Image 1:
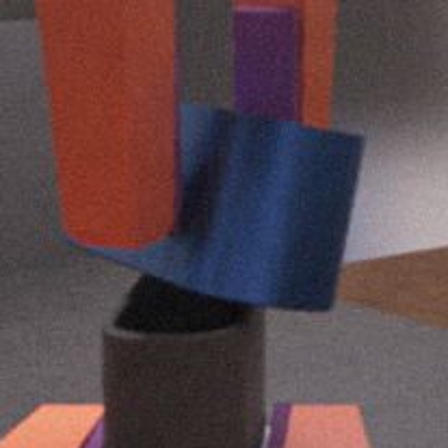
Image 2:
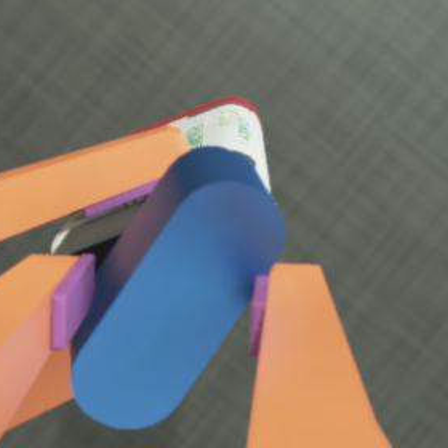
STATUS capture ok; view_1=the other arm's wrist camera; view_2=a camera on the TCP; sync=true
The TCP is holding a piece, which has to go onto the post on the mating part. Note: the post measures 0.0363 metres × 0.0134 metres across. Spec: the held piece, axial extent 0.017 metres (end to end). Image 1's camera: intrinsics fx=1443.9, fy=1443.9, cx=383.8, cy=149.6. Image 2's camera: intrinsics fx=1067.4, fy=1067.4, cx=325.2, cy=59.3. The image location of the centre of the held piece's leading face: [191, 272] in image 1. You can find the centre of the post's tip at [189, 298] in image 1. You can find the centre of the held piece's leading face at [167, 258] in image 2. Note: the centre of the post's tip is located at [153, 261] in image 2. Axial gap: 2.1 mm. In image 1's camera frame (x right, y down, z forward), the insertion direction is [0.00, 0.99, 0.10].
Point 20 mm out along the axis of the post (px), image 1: [187, 100]
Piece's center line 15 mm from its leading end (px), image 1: [218, 129]
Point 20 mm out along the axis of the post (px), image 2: [142, 300]
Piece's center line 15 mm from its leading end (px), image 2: [177, 300]
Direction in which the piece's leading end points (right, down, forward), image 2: [-0.23, -0.22, 0.95]
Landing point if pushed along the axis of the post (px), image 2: [168, 254]
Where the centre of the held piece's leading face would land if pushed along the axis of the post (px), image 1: [191, 293]
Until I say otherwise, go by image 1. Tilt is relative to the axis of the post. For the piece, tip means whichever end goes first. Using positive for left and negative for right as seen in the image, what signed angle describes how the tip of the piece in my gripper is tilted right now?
11°
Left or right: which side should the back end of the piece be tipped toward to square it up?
Left
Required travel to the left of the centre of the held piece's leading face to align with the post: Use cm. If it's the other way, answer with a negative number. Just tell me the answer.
0.01
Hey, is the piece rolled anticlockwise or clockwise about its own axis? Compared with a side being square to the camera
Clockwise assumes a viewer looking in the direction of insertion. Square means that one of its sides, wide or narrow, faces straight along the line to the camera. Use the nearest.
Anticlockwise
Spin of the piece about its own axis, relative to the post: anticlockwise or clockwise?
Anticlockwise
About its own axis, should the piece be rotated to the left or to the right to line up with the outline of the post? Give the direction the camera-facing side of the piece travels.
Left
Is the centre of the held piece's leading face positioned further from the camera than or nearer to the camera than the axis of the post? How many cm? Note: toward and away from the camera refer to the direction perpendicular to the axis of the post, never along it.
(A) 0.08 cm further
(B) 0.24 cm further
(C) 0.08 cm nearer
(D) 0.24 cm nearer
B
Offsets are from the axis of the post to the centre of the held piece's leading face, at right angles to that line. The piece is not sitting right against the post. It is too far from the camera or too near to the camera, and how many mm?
Too far from the camera, by 2.4 mm.
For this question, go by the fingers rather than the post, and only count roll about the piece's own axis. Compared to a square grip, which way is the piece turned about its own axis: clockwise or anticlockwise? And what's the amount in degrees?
Clockwise, 33°
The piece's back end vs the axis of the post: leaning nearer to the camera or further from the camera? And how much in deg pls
Further, 4°
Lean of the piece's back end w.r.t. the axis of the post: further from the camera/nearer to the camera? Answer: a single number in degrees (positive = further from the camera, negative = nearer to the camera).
4
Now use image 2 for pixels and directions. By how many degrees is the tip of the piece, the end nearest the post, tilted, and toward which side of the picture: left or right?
11° to the left
